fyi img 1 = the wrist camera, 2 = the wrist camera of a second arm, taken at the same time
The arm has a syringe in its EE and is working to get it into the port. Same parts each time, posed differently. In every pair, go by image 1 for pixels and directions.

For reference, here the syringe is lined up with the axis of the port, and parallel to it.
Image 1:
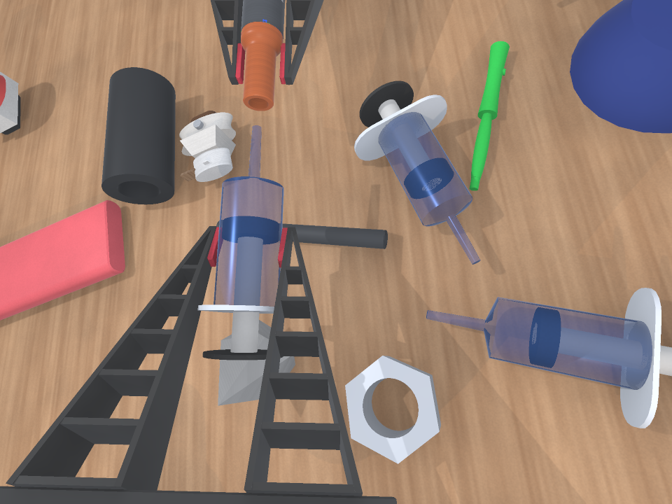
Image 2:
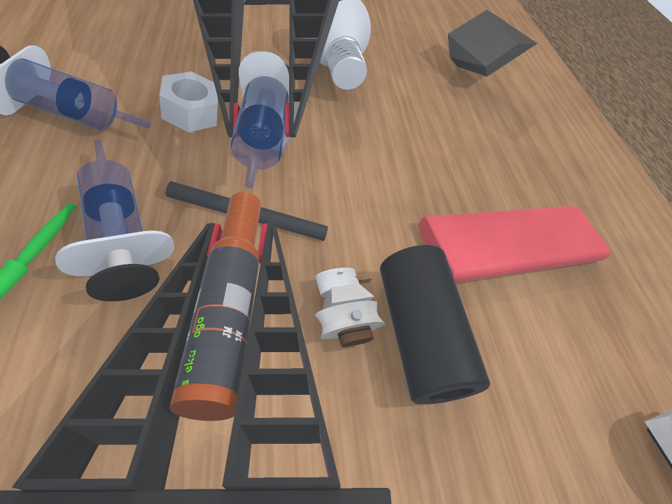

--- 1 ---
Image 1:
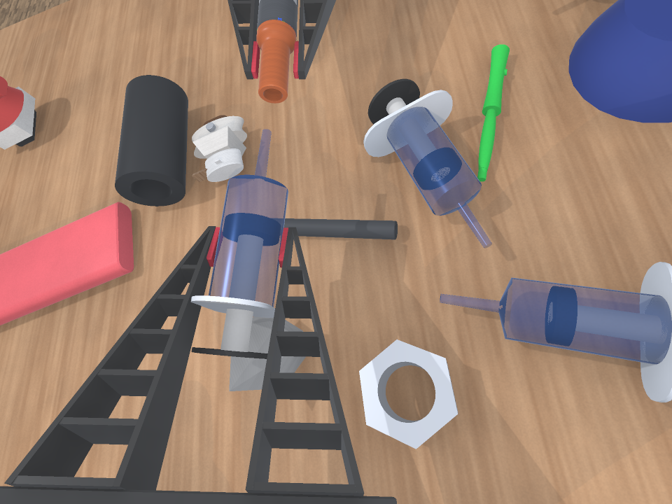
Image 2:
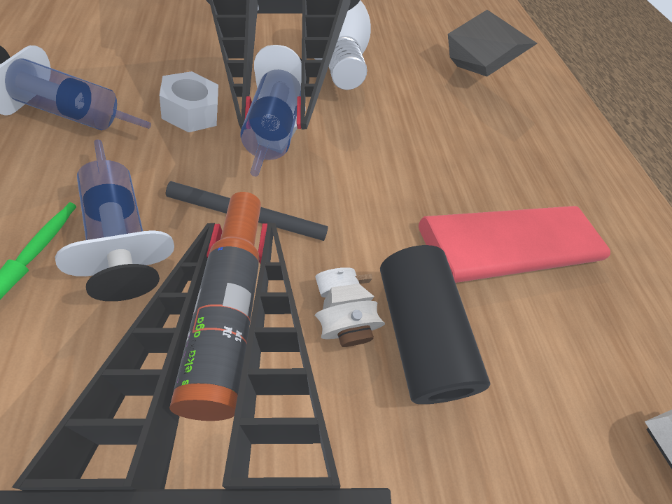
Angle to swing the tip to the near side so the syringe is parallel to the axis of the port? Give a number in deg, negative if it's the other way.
-1.2
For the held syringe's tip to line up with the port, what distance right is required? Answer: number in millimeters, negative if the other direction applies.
1.4
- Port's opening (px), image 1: x=272, y=94
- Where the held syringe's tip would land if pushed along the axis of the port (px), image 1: x=269, y=94
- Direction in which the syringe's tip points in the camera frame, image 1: [0.09, -0.96, 0.26]

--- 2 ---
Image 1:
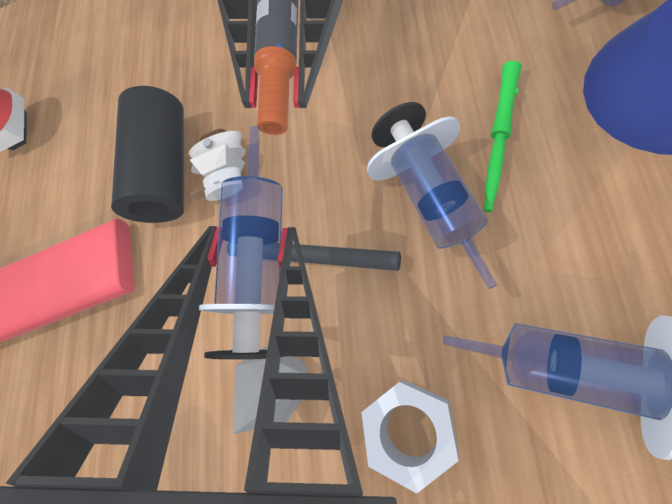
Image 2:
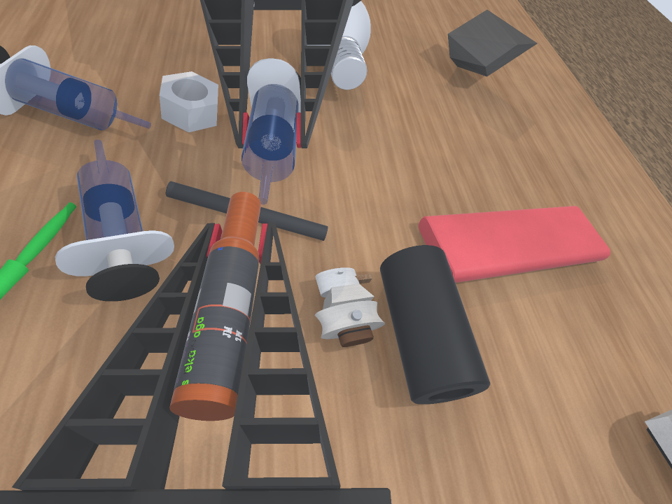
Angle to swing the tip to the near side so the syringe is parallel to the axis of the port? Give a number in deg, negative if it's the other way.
0.7
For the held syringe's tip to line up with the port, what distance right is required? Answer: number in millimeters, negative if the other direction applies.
6.6
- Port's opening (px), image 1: x=272, y=128
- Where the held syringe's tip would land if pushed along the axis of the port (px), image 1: x=255, y=127
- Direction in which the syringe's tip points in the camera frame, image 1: [0.00, -0.98, 0.20]

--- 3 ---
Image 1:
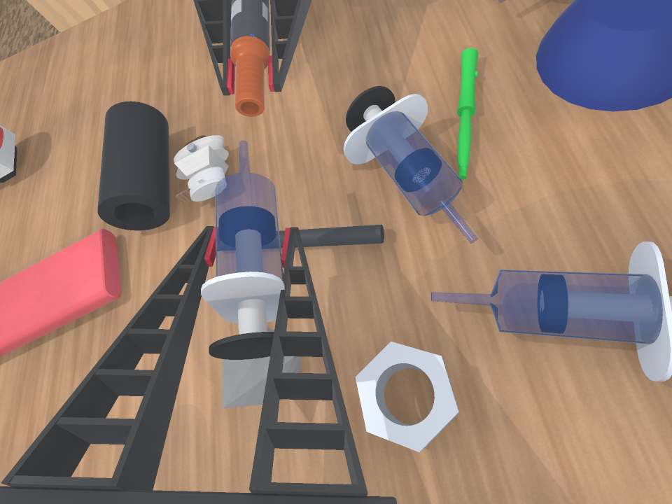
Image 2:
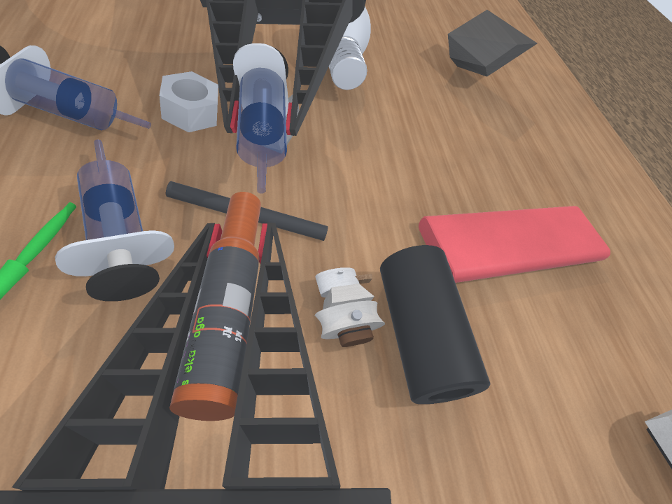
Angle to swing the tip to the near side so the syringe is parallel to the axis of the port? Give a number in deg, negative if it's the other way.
8.9
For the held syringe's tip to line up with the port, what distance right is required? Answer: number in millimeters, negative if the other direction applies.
2.5
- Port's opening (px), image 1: x=249, y=108
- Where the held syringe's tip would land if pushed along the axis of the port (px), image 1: x=243, y=117
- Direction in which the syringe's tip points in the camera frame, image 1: [-0.14, -0.88, 0.45]
